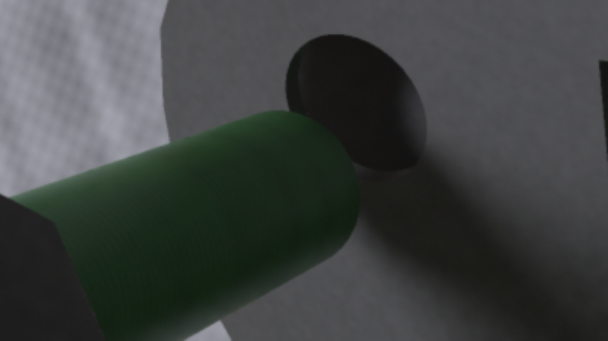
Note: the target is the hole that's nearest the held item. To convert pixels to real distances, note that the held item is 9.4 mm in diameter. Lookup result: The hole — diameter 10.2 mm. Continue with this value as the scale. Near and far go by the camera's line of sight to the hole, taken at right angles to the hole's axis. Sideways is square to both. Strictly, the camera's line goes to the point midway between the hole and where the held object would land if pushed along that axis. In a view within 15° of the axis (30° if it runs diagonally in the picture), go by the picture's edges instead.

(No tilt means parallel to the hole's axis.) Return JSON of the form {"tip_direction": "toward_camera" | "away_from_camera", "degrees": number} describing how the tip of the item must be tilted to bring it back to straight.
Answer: {"tip_direction": "toward_camera", "degrees": 19}
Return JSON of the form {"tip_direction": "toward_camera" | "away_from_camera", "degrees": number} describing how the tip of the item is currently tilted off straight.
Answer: {"tip_direction": "away_from_camera", "degrees": 19}
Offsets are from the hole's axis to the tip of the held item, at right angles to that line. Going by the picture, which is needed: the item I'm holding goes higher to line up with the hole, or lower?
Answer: higher
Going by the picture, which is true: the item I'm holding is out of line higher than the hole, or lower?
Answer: lower
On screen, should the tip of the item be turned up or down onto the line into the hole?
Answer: up
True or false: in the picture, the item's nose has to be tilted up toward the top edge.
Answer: True
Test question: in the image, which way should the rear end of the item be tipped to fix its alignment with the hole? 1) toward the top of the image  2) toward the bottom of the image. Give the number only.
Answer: 2
